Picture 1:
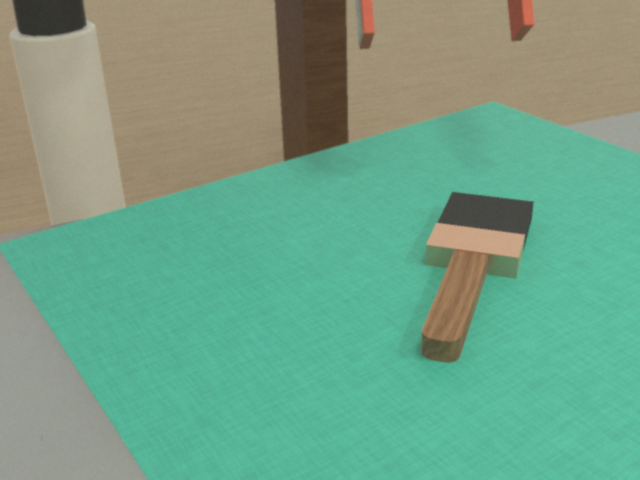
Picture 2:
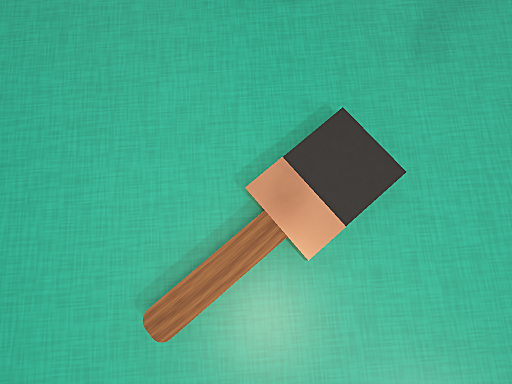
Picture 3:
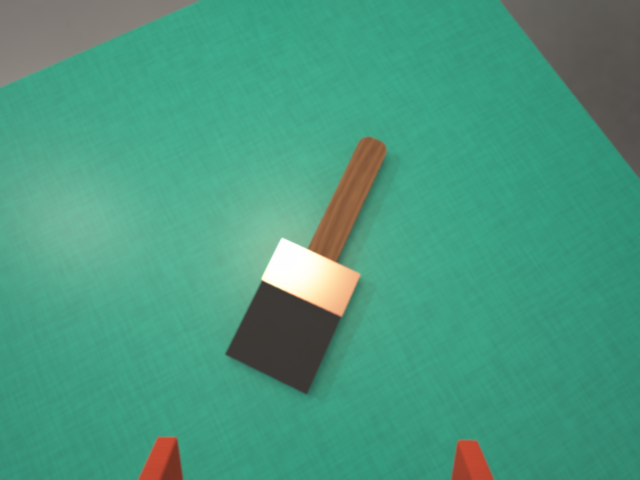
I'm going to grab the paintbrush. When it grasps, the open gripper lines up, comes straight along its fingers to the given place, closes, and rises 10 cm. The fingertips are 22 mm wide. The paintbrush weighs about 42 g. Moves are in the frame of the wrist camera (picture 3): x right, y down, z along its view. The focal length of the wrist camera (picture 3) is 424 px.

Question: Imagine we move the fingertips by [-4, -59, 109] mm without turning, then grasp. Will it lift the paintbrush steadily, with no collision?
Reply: Yes

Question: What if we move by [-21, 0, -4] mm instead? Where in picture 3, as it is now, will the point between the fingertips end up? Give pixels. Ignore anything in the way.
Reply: [248, 476]

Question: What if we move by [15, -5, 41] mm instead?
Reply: [354, 403]

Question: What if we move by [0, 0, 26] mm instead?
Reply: [317, 431]

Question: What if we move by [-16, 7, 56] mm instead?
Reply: [282, 416]

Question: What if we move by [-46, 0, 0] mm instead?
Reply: [168, 468]

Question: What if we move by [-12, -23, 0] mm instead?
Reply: [279, 394]
